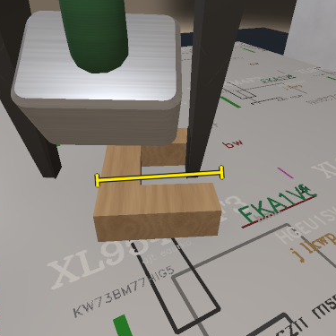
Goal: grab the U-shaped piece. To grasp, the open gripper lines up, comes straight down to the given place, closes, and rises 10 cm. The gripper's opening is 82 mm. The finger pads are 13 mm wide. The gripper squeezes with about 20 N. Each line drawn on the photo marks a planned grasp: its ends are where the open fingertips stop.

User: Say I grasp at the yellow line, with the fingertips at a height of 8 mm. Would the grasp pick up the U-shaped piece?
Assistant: Yes
